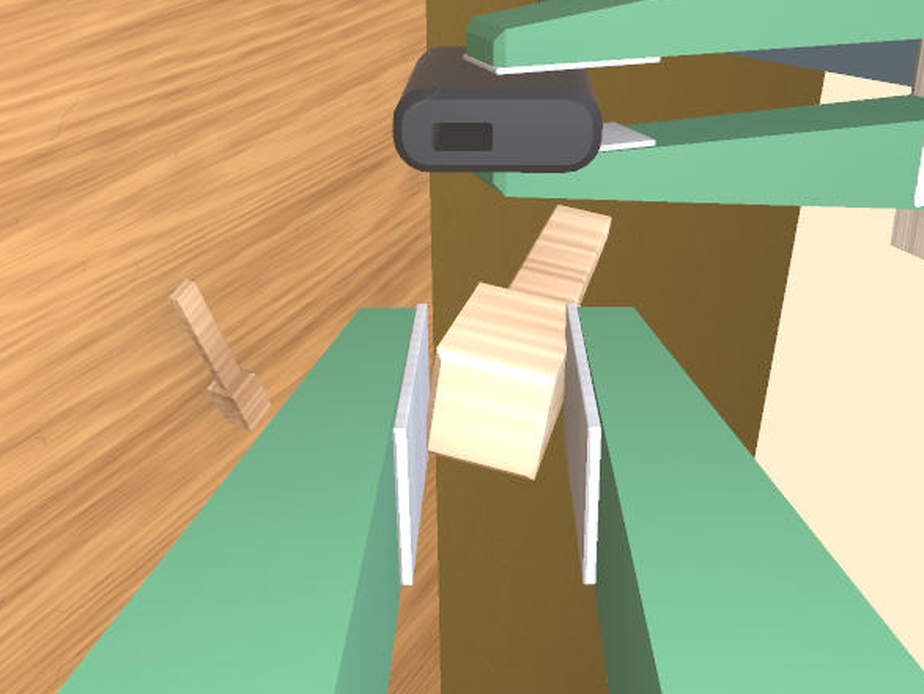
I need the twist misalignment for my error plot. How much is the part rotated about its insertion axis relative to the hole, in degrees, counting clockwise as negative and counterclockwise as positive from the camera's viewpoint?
-10°
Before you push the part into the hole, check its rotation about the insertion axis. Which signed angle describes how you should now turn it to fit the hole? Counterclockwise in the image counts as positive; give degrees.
+10°
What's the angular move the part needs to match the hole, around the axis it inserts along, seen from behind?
10 degrees counterclockwise
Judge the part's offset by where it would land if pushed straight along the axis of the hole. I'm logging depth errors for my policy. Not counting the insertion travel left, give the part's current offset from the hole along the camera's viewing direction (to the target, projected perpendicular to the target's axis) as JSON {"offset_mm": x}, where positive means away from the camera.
{"offset_mm": 15.8}
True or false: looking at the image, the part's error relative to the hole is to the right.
True
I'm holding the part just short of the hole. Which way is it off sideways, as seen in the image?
Right.
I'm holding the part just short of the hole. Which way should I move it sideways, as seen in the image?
Left.
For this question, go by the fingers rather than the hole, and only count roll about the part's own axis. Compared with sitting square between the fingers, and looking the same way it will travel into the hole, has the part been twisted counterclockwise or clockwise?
clockwise
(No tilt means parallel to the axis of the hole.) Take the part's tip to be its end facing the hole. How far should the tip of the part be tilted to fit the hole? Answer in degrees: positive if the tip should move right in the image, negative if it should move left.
-12°
